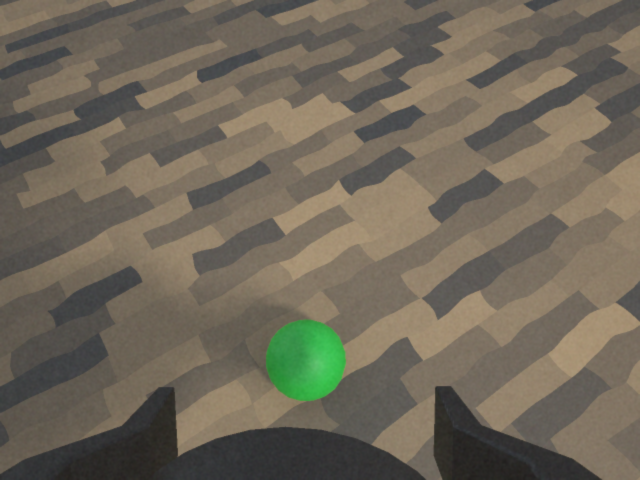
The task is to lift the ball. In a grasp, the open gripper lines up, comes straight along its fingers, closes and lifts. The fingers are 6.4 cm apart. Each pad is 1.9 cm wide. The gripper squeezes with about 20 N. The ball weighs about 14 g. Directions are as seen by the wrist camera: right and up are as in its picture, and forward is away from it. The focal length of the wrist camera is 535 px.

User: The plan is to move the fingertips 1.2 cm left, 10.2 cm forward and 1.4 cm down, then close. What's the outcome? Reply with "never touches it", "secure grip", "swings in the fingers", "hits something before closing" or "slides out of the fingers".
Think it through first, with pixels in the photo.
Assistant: Open fingertips: (211, 374) and (357, 374)
Their height above the table: 1.7 cm
Way in: clear.
The fingers overlap it by 1.3 cm from their tips.
Width at the pads: 3.3 cm
Once gripped, the pads press on it about 15° from head-on.
Weight: about 14 g
Center of mass: (305, 359)
The pads can hold that.
Answer: secure grip

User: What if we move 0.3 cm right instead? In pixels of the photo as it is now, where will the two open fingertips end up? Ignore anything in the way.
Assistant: (186, 422) and (444, 422)

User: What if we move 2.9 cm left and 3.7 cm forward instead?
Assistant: (116, 382) and (317, 381)

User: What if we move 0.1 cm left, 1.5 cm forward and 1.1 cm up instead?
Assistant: (188, 365) and (419, 364)
